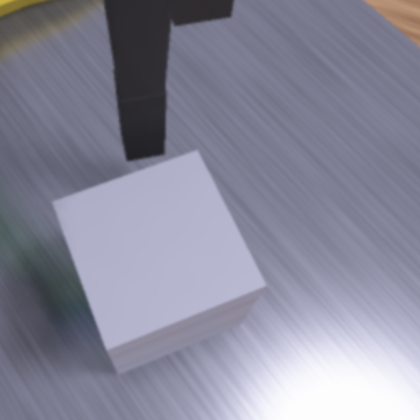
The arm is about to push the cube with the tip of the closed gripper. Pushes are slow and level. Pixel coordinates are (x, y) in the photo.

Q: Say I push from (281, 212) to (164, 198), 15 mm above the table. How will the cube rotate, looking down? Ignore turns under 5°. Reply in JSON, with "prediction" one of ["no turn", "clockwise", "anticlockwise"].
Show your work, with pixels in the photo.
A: In the photo, it goes mostly left.
The center of mass is at (155, 269). Projected to the push's height, it's at (155, 279).
The push's line passes above the center of mass.
Pushing left, above the center of mass, turns it counterclockwise.
Answer: {"prediction": "anticlockwise"}
